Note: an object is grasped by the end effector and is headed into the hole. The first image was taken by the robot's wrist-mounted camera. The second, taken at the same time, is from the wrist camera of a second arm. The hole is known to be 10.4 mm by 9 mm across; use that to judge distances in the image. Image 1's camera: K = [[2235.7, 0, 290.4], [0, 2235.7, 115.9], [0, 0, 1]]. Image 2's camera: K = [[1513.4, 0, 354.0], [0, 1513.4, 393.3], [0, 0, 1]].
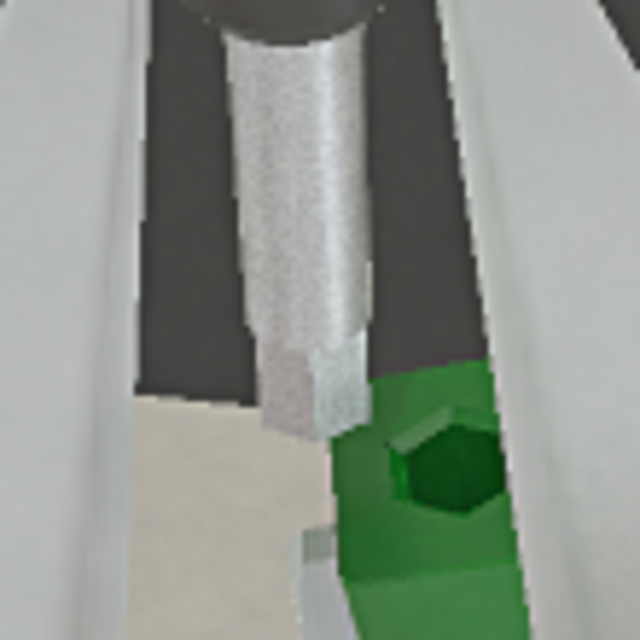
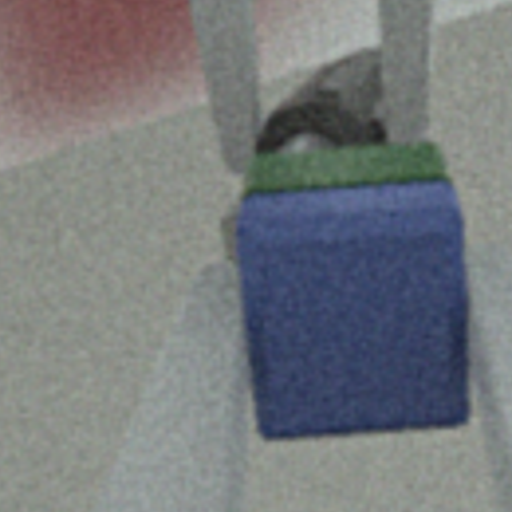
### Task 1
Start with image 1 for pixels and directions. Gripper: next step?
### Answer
Tilt the object's rear end 9.4° to the left and 4.4° nearer to the camera, pivoting on its tip. Move the object 10.2 mm to the right and 1.6 mm nearer to the camera. Then push it straight in.
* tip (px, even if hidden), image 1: (314, 408)
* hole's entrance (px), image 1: (456, 459)
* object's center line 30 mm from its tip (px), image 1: (297, 95)
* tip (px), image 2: (258, 236)
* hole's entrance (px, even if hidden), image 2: (351, 250)
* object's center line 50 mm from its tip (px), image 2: (325, 153)
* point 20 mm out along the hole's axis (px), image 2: (347, 195)
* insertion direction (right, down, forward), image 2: [0.03, 0.42, -0.91]
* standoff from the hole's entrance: 8.2 mm
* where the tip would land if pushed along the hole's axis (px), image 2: (256, 261)
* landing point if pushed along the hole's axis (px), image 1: (333, 476)
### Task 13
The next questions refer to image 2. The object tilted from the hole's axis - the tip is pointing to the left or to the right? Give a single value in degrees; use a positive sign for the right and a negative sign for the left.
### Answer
-9.3
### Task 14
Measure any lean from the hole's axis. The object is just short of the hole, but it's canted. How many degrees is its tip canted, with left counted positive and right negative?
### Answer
+9.3°
